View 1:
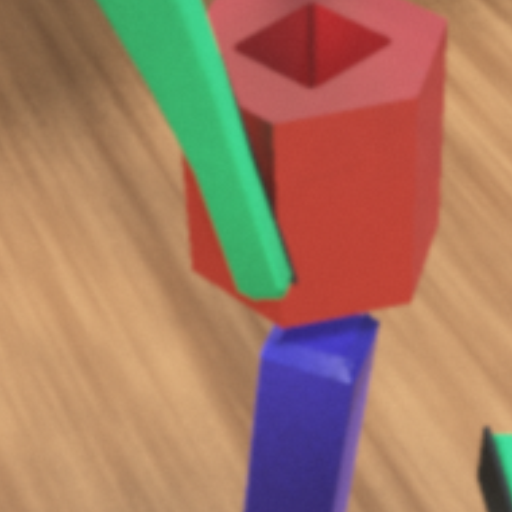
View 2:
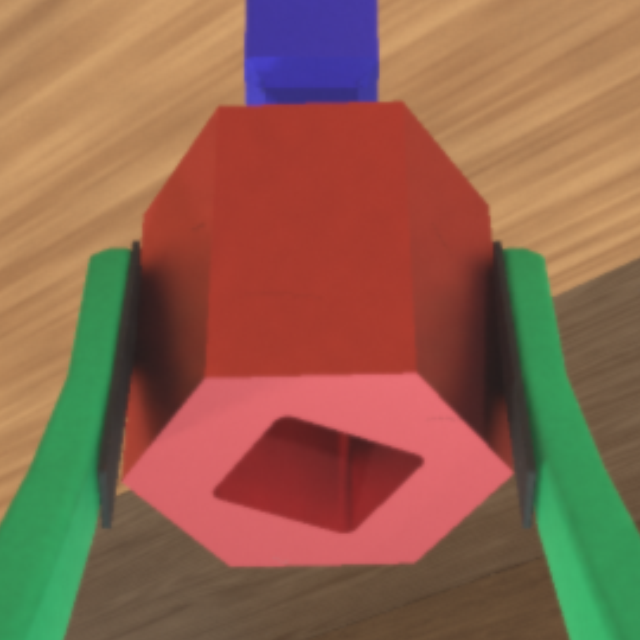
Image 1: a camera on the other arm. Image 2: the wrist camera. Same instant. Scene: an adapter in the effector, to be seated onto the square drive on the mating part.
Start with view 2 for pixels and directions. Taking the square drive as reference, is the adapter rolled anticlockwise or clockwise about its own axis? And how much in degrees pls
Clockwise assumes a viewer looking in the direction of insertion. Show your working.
Across its leading end, its midline runs from (179, 159) to (444, 253)
Matched to the square drive, that would run from (166, 208) to (465, 207)
So it's rolled about 28° clockwise
=> Clockwise, 28°
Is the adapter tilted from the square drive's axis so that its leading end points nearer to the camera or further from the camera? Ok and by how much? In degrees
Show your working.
If it were straight, the adapter would be seen about 55° from end-on
It's seen about 48° from end-on
Its tail end leans 55 - 48 = 7° nearer to the camera, so its leading end points further from the camera
=> Further, 7°
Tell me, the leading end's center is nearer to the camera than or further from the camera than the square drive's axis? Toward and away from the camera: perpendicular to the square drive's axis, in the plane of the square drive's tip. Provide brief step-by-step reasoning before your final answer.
View 2: leading end at (315, 207), square drive at (311, 116)
View 1: leading end at (316, 248), square drive at (322, 327)
Let g be the gap along the axis, d the offset away from view 2's camera, and s the offset to the right in view 2
s ≈ 0.4 mm
In view 2 it looks 8.3 mm out along the axis: 0.79 g + 0.61 d = 8.3
In view 1 it looks -2.1 mm across the axis (right is positive): 0.98 d + 0.19 s = -2.1
Solving: g = 12.2 mm, d = -2.2 mm
=> Nearer
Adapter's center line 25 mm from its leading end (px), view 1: (312, 74)
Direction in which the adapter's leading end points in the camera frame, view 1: [0.09, 0.72, 0.69]
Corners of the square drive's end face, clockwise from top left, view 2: (255, 81), (367, 81), (365, 148), (258, 148)
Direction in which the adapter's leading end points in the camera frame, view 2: [0.00, -0.75, 0.66]
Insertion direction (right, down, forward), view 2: [0.00, -0.82, 0.57]
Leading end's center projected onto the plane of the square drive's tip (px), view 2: (315, 101)
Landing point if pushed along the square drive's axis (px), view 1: (306, 320)
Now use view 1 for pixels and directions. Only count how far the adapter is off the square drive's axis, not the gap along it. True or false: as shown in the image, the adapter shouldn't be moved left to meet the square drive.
True
